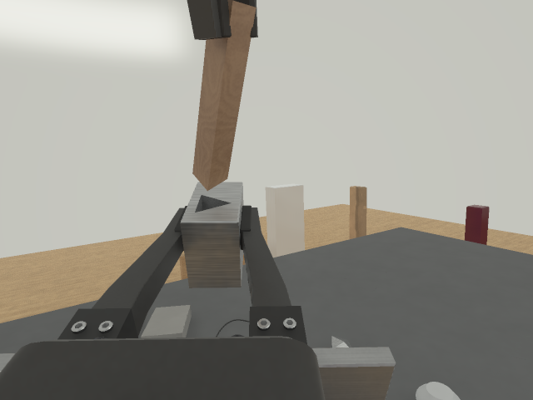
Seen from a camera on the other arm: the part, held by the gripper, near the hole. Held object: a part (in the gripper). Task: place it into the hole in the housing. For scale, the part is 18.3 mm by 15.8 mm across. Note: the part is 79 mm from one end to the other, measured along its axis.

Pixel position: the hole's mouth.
(209, 203)
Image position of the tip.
(209, 180)
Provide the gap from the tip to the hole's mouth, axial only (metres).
0.0102 m
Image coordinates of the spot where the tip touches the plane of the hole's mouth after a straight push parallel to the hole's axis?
(210, 198)
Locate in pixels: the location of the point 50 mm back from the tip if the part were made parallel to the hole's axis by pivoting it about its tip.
(200, 75)
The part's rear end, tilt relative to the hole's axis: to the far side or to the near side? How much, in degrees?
Near side, 5.5 degrees
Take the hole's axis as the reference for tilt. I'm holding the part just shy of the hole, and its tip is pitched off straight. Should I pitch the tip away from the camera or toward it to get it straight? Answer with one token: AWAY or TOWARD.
TOWARD
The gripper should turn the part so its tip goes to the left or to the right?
So the tip goes to the right.
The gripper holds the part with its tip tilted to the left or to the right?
The tip is tilted to the left.
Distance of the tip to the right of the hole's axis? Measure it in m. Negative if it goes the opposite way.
0.0010
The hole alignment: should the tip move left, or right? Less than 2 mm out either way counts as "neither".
neither
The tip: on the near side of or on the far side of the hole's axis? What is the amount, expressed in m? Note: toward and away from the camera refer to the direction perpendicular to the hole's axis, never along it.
Far side, 0.0050 m
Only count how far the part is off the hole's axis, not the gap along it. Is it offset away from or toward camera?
Away
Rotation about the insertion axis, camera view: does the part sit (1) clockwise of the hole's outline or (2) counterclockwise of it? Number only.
2
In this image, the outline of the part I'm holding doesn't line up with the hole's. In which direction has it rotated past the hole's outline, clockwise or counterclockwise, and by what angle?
Counterclockwise, 33.2°.
